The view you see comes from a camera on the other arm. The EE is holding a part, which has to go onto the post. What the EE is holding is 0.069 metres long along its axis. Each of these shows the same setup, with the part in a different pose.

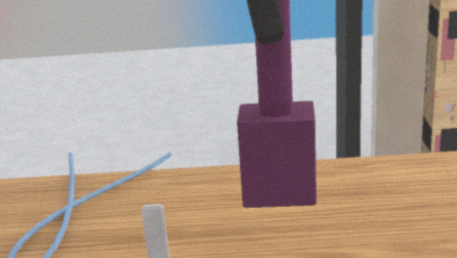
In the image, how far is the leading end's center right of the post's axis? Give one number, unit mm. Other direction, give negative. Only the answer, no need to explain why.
29.4
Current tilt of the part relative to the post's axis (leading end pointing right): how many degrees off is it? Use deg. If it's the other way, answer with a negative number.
0
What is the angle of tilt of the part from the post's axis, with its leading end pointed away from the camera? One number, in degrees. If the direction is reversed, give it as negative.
0
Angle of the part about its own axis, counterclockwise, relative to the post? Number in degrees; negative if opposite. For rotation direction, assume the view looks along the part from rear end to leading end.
-5
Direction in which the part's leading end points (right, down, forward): [0.07, 0.87, 0.48]

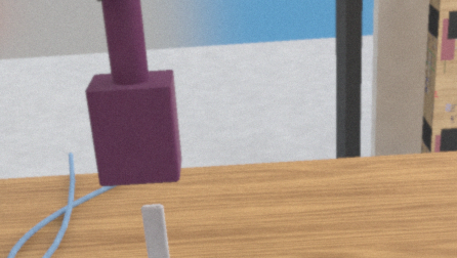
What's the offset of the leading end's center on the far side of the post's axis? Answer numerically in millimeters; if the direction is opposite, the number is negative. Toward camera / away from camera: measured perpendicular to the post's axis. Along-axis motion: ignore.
-9.4
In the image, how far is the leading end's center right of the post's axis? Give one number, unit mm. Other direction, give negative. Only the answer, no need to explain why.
-1.2
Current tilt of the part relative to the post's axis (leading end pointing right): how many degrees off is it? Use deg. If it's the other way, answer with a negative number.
-1
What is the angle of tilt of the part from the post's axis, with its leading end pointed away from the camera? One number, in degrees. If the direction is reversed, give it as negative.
-1
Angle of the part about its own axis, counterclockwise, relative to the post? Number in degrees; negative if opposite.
-1
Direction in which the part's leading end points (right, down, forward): [0.05, 0.88, 0.47]

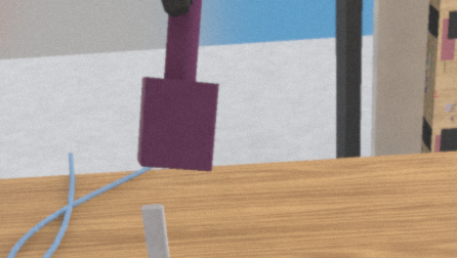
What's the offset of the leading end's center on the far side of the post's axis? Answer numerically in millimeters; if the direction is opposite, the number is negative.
6.9
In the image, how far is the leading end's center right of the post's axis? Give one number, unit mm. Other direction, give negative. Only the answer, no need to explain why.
6.1
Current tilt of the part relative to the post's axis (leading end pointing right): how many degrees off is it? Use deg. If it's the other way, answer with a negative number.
-11
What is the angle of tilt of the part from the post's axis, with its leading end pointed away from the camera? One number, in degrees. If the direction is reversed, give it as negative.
-16
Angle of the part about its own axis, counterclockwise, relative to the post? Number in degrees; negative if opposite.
9
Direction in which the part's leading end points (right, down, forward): [-0.09, 0.98, 0.20]

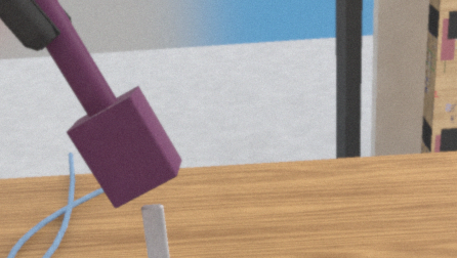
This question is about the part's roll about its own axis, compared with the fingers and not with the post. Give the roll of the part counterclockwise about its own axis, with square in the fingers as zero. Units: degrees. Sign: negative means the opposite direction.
0
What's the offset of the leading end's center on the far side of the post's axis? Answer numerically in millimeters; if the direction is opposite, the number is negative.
1.1
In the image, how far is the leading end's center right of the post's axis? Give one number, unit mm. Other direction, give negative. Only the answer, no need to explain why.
0.1
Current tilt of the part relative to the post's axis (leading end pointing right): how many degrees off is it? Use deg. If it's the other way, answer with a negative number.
23
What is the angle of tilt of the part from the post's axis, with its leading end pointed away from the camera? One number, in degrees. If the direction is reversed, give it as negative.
-10
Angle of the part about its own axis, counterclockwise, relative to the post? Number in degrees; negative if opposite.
-1
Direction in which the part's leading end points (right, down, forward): [0.48, 0.81, 0.33]

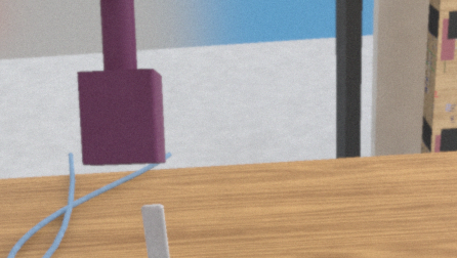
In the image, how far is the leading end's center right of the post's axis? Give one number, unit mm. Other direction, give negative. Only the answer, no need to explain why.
-4.6
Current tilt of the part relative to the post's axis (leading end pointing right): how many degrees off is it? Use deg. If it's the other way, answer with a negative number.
-5
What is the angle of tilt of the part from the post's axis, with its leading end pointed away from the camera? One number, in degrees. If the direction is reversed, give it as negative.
-22
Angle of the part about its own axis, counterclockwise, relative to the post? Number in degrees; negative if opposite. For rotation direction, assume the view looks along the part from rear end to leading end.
-4
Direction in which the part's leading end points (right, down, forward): [0.04, 0.99, 0.10]

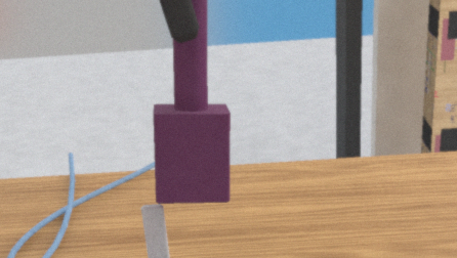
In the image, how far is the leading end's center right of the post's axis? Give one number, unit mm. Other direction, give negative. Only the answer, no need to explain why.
9.4
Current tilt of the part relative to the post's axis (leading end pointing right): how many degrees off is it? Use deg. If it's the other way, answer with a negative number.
-5
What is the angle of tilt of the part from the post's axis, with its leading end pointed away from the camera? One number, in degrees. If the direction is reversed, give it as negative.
-8
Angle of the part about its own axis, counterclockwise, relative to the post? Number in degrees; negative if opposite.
3
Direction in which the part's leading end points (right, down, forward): [-0.01, 0.94, 0.35]
